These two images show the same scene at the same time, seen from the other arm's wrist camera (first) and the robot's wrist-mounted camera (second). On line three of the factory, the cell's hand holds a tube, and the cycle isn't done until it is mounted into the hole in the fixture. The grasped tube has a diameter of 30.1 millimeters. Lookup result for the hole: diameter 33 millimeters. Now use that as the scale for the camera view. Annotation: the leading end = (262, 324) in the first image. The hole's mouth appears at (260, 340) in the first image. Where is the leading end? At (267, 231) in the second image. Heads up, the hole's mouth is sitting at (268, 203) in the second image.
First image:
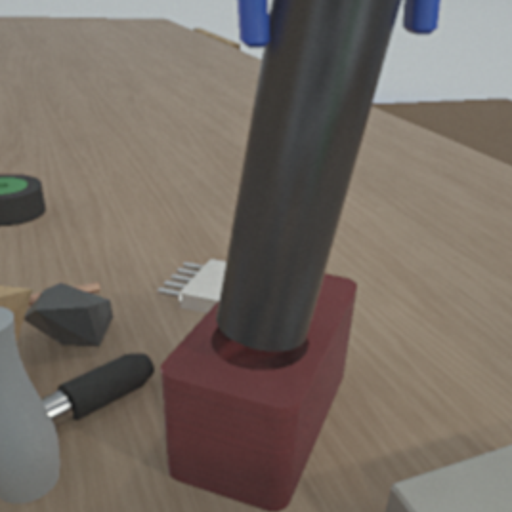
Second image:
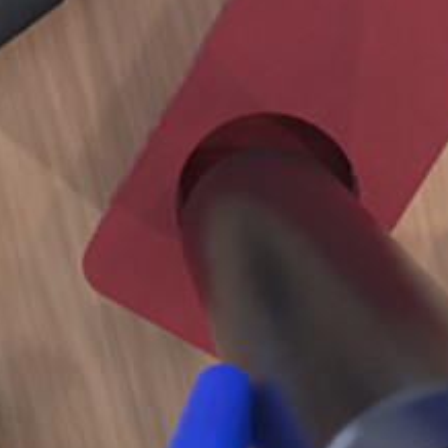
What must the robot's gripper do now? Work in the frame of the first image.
Swing the tube's back end 8° to the left, pivoting on its leading end. Move the tube 2.9 mm further from the camera. Then slide it straight in.
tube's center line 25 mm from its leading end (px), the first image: (277, 254)
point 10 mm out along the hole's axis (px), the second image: (268, 217)
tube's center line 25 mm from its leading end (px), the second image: (292, 272)
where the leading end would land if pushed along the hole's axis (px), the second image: (267, 219)
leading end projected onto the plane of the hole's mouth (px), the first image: (261, 345)
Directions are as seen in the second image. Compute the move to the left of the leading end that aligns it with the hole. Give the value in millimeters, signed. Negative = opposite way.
-0.3
